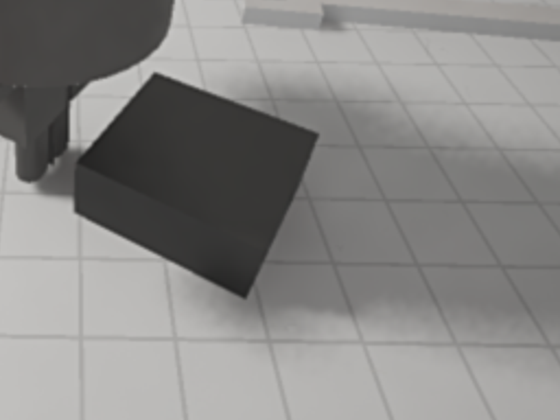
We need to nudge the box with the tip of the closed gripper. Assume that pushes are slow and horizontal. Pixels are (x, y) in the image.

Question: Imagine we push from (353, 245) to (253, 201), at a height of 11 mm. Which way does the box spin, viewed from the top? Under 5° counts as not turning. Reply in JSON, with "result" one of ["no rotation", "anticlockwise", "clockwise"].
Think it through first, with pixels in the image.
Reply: In the image, it goes mostly left.
The center of mass is at (195, 173).
The push's line passes through the center of mass.
Pushing left, through the center of mass, slides it with almost no turn.
Answer: {"result": "no rotation"}
